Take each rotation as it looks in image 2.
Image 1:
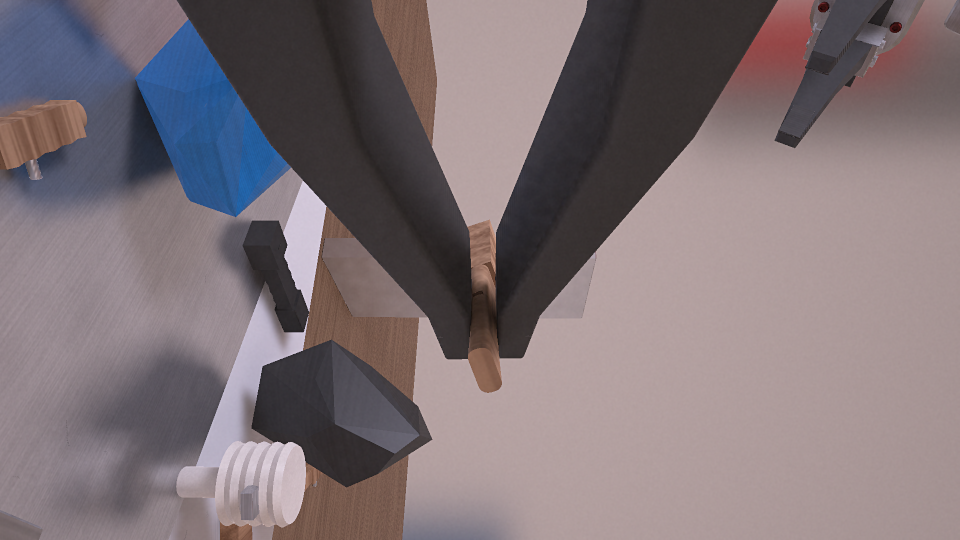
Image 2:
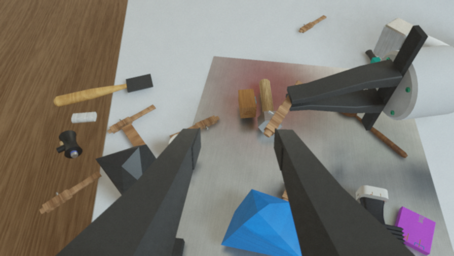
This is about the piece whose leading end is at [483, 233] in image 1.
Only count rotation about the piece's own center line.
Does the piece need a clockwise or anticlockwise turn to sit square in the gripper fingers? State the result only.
Anticlockwise
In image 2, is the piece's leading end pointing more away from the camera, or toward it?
Toward
